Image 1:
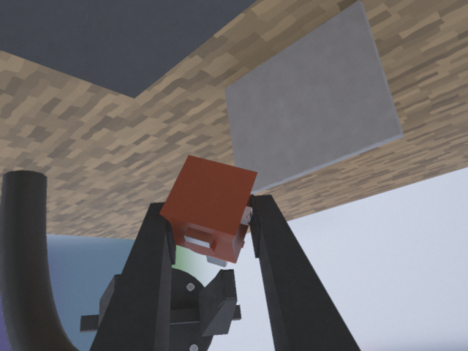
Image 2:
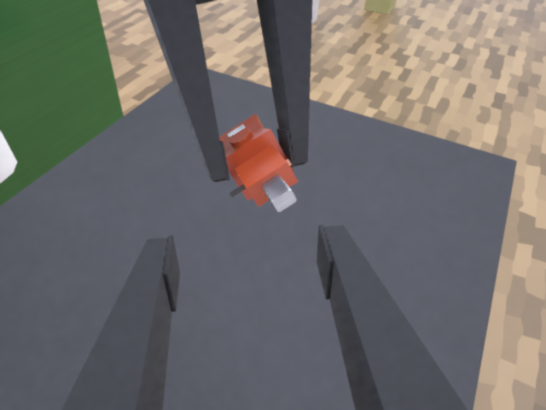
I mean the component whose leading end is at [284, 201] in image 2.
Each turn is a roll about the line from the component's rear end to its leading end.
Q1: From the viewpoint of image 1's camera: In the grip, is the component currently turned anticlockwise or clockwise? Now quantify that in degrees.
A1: clockwise, 23°
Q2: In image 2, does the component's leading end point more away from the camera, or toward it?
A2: toward
